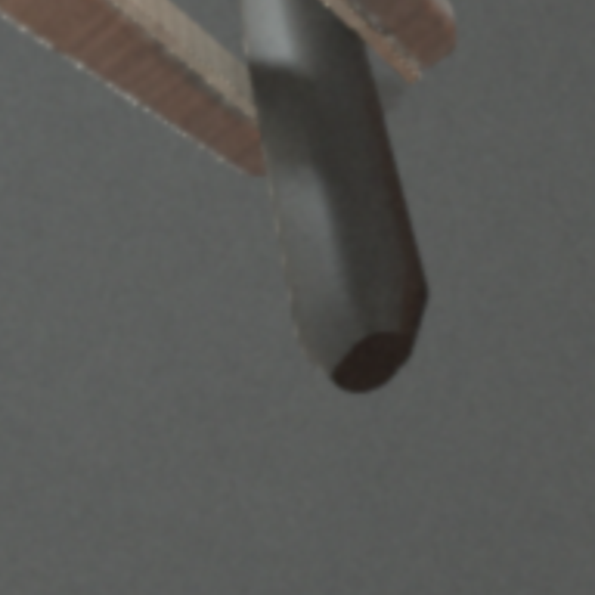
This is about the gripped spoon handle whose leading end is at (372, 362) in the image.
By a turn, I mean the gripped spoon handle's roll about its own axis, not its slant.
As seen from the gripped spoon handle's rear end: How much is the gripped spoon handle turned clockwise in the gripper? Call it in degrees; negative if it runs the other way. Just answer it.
19

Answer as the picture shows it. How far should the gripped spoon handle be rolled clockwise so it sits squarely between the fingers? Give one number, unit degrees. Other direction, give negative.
19
